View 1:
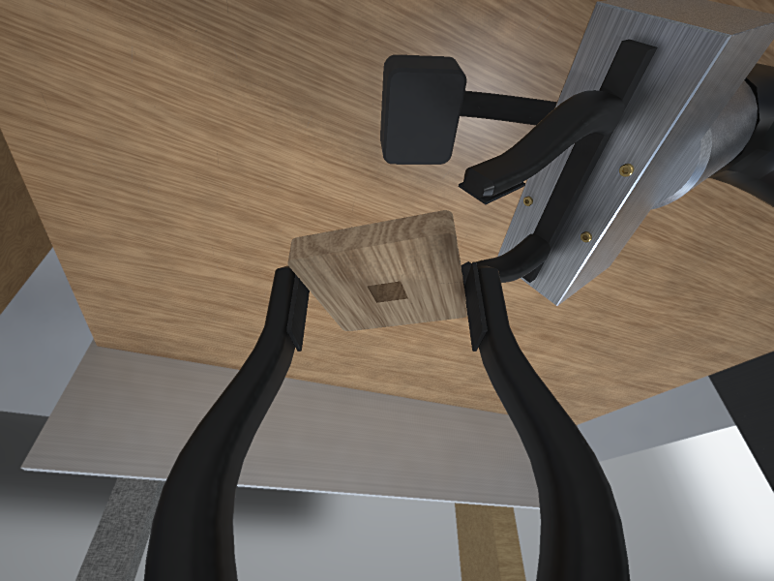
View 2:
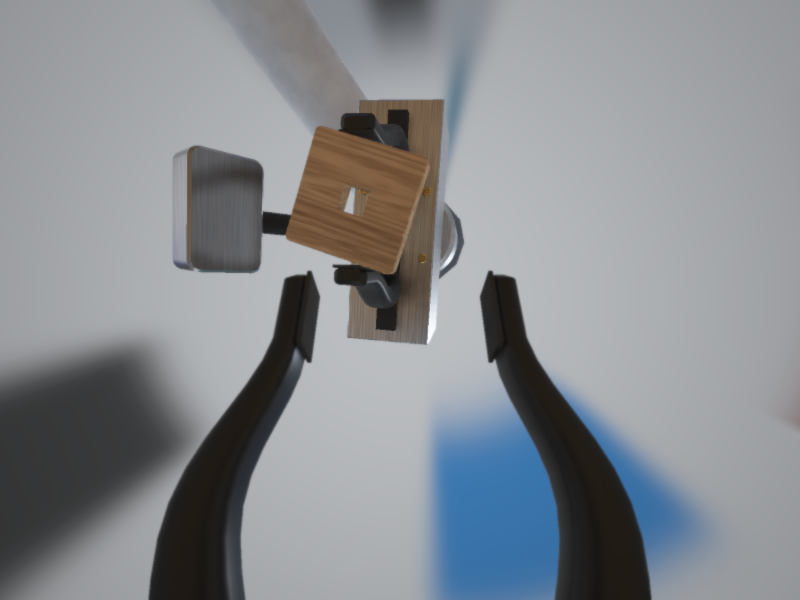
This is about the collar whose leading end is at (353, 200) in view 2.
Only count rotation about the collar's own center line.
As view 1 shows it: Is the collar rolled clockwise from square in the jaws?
no

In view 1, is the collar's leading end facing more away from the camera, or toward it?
away

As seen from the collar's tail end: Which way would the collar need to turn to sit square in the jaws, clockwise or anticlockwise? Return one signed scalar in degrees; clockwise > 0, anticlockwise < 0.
15

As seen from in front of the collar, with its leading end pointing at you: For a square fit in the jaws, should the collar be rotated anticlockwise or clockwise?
anticlockwise
